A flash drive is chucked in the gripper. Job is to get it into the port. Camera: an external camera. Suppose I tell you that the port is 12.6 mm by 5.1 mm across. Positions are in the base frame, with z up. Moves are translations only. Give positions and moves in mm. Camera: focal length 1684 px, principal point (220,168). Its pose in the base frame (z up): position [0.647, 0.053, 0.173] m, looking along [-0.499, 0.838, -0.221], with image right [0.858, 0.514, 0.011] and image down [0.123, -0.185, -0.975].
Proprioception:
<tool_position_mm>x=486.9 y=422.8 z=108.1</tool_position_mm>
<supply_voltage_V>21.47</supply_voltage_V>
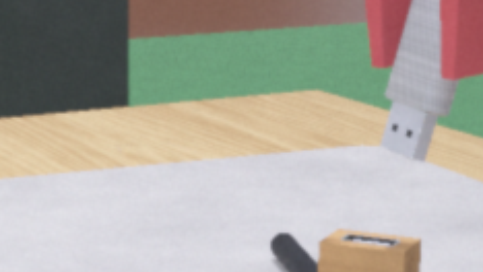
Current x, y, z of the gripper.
x=486.9 y=422.8 z=108.1
